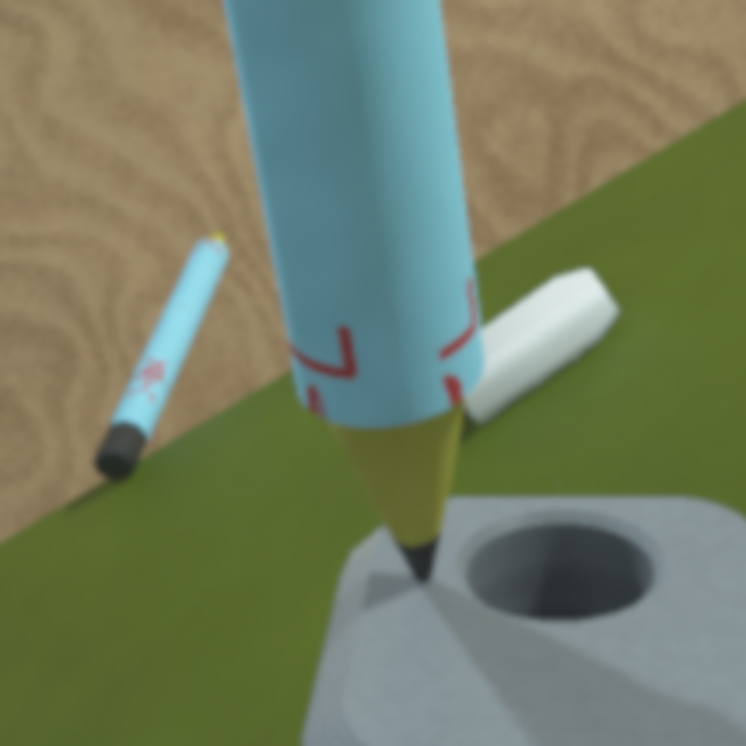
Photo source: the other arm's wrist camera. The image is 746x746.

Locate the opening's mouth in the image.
(560, 562)
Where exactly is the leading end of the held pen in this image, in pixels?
(423, 576)
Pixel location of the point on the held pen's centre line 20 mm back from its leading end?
(372, 253)
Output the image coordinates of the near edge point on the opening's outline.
(565, 615)
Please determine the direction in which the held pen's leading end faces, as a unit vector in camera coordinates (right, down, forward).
[0.08, 0.88, 0.46]
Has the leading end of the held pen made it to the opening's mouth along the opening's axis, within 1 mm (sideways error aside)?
yes
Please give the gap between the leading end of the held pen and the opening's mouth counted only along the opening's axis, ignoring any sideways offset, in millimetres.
0.2
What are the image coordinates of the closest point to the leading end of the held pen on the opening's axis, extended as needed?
(560, 558)
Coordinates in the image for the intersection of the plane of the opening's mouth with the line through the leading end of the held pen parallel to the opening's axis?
(423, 580)
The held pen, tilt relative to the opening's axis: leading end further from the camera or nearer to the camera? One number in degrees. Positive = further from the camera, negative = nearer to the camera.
+9
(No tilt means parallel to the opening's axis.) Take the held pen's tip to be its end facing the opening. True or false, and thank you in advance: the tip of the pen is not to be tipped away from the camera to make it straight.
True
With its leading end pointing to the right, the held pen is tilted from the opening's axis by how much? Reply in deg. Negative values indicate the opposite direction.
+5
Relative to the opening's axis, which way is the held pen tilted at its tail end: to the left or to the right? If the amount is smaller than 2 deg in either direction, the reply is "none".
left
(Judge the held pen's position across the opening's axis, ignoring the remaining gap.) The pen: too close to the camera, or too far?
Too close
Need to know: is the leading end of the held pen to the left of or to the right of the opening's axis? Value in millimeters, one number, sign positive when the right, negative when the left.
-7.4
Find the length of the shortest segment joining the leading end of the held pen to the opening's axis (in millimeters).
7.5
